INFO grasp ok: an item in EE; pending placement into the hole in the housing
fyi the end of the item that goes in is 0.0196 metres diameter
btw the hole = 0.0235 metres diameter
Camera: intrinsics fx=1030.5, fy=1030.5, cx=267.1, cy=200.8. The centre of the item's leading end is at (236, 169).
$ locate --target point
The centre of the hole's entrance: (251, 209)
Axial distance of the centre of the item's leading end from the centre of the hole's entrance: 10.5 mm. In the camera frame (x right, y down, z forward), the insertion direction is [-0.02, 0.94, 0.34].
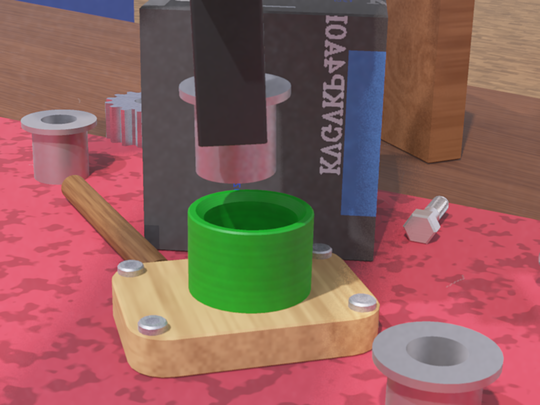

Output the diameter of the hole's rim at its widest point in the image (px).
94 px
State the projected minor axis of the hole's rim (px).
33 px
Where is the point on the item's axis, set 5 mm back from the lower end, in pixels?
(235, 150)
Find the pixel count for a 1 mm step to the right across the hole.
4.0
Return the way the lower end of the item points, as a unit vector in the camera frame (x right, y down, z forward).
[0.00, 0.93, 0.37]
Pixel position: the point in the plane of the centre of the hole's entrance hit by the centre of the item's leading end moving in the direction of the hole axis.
(235, 209)
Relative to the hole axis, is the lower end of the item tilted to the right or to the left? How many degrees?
right, 1 degree
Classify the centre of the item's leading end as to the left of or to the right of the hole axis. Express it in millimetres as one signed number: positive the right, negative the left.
-3.8
